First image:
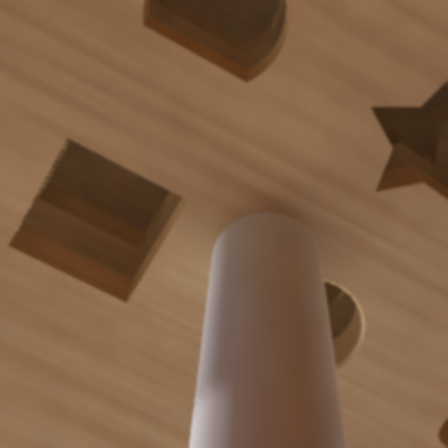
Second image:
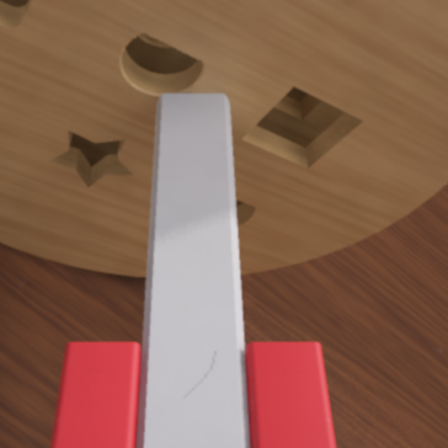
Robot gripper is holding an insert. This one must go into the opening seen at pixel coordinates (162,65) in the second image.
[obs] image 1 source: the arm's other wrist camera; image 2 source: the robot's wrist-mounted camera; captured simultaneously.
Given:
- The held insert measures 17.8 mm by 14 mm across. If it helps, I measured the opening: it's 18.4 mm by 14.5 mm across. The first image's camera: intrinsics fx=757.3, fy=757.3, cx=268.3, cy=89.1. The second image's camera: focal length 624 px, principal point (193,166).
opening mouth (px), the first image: (308,328)
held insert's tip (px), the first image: (266,260)
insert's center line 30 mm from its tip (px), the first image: (267,388)
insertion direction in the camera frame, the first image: [-0.03, -0.28, 0.96]
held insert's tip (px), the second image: (193,109)
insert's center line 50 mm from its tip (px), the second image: (193,289)
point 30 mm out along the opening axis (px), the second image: (153,166)
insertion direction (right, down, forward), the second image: [0.02, -0.76, 0.65]
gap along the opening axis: 0.5 mm
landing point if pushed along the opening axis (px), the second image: (193,108)
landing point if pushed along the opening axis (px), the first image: (266,259)
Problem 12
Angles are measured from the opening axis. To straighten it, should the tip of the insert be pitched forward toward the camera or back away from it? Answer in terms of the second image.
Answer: The tip should be pitched forward toward the camera.
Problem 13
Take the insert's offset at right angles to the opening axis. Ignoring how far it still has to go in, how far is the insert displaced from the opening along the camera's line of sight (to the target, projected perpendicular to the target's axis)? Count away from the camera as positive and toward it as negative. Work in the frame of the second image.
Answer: +12.9 mm
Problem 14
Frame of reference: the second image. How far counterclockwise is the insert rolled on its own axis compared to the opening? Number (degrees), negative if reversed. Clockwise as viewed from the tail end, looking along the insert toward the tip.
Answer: 31.0
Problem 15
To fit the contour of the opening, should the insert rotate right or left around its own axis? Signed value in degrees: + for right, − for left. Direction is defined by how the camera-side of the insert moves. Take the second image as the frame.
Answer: 31.0
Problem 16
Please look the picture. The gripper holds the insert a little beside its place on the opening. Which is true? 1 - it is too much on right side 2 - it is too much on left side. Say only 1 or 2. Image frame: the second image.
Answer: 1
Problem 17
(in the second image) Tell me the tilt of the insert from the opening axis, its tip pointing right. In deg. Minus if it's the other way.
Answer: -1.2
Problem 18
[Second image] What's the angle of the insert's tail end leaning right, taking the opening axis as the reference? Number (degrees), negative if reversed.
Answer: 1.2
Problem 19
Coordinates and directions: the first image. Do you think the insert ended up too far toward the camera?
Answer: Yes
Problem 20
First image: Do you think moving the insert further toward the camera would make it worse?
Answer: Yes
